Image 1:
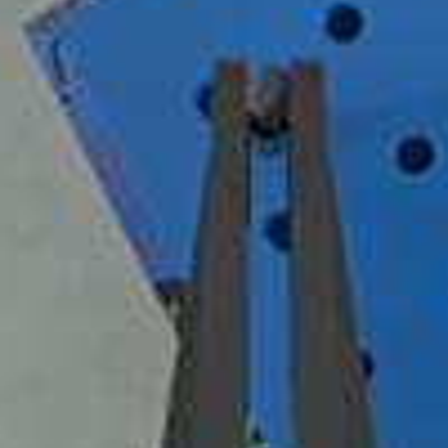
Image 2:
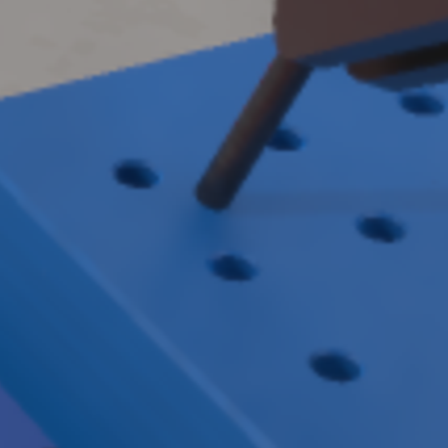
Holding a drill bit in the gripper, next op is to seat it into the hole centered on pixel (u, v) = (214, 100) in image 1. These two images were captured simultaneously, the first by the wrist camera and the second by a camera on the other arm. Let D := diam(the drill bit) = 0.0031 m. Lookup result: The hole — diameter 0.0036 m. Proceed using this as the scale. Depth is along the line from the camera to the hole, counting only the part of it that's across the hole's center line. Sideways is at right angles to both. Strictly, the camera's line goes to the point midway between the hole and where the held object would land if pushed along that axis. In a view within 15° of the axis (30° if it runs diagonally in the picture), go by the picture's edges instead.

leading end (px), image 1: (268, 142)
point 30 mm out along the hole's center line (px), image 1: (93, 51)
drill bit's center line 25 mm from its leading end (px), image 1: (268, 119)
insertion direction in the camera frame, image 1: [0.29, 0.11, 0.95]
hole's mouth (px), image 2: (137, 173)
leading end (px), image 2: (210, 200)
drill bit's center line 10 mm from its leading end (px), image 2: (268, 105)
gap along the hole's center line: 0.0006 m
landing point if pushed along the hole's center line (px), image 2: (208, 206)
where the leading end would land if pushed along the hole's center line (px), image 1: (270, 142)

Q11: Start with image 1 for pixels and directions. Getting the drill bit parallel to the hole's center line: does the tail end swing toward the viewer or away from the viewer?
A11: away

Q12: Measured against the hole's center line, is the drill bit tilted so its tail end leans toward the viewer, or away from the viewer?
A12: toward

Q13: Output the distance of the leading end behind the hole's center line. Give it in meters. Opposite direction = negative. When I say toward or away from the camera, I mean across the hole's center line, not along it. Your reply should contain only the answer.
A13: -0.0066

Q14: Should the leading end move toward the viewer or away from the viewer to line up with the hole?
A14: away

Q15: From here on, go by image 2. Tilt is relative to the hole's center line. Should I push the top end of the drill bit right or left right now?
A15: Left

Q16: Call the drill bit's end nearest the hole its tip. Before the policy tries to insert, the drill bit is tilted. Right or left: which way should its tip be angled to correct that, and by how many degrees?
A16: Right, 17 degrees

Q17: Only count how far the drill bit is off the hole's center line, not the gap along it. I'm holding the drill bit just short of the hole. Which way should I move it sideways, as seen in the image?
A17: Left.

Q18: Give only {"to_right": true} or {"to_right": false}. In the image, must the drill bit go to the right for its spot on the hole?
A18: {"to_right": false}
